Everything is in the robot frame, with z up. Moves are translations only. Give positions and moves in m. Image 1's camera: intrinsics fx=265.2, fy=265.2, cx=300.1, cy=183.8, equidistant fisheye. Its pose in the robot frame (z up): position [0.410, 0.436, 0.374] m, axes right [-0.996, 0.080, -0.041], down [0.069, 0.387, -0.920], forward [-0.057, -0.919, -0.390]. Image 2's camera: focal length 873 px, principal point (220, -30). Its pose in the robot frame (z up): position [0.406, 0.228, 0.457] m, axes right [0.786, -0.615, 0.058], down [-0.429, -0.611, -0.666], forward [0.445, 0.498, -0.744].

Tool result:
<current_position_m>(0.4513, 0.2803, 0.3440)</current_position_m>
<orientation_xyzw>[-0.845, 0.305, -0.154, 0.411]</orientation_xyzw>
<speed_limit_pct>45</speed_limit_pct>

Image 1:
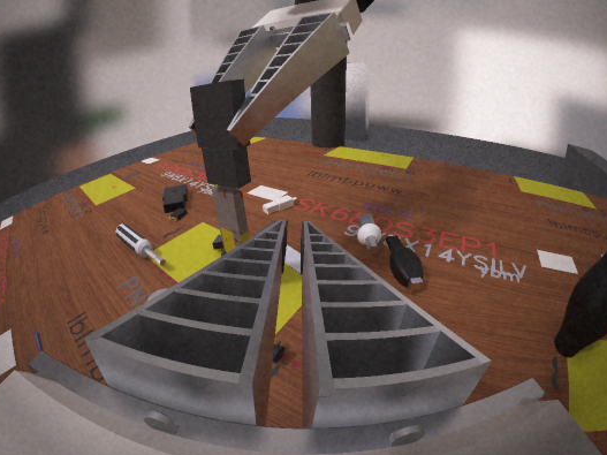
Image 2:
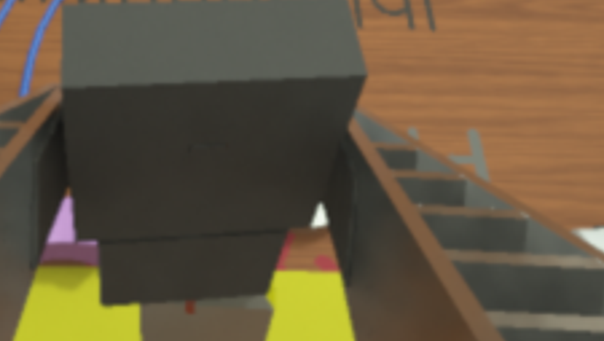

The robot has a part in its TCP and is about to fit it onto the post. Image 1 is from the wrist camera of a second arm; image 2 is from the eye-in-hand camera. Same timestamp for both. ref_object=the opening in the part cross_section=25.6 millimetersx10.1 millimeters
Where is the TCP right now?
(0.4513, 0.2803, 0.3440)
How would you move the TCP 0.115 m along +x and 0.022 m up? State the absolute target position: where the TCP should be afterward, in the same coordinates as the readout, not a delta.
(0.5663, 0.2803, 0.3660)
